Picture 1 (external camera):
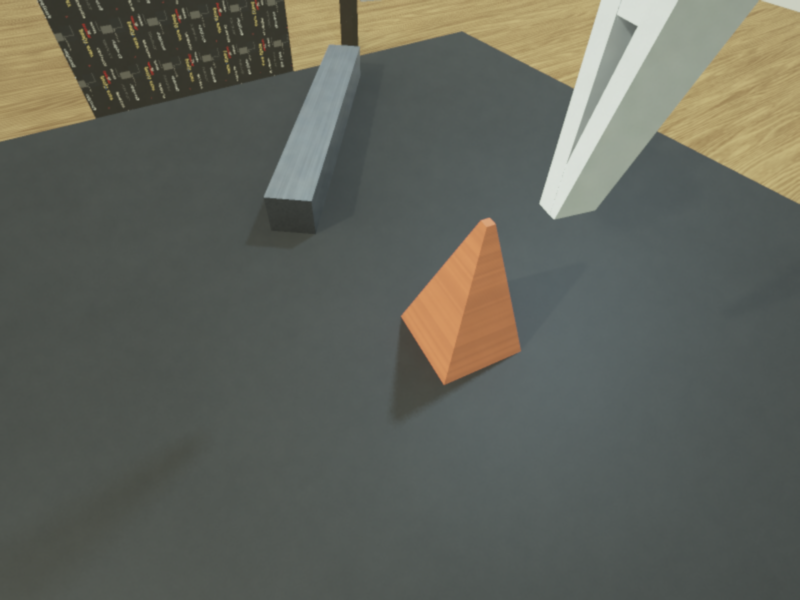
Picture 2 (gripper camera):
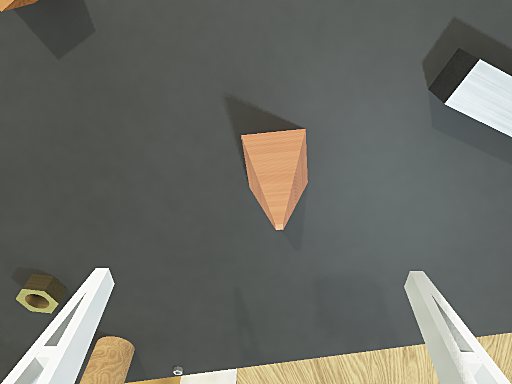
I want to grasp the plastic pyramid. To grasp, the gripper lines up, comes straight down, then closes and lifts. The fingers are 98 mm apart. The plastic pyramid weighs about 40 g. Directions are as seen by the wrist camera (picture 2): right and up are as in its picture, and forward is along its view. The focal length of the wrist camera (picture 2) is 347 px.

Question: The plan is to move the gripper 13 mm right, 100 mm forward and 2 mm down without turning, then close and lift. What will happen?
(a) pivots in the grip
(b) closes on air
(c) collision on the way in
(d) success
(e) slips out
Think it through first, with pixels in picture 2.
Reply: Open fingertips: [199, 239] and [357, 240]
Their height above the table: 49 mm
Way in: clear.
Between the pads: nothing. They close 17 mm to the side of it.
Answer: b
